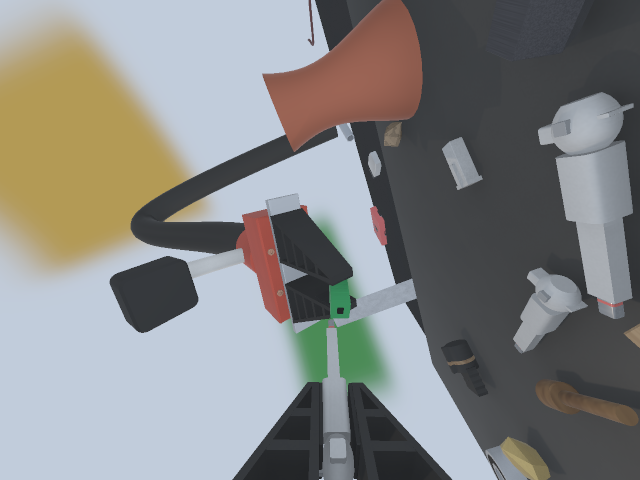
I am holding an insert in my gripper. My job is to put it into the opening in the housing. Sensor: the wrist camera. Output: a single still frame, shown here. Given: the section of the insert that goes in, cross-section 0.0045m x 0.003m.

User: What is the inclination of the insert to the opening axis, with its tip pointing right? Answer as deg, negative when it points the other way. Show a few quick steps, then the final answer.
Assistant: Tip at (331, 322)
50 mm back along its center line: (336, 439)
If it were straight, that would be at (336, 440)
The difference has a component of 0.3 px right
At about 2.93 px/mm, that's 0.3 / 2.93 = 0.1 mm
Its tail end leans asin(0.1 / 50) = 0° that way
Final answer: 0
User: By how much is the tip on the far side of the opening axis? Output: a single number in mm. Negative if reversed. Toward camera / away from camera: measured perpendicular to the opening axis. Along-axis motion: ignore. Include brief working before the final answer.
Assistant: Tip at (331, 322), opening at (340, 310)
Gap along the axis ≈ 6.8 mm
Pushed straight in, it lands at (330, 312)
Its miss has a component of 1.2 px farther from the camera
Scale that way ≈ 1.31 px/mm
Offset = 1.2 / 1.31 = 0.9 mm
Final answer: +0.9
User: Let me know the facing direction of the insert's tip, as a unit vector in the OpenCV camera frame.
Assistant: [0.00, -0.50, 0.86]
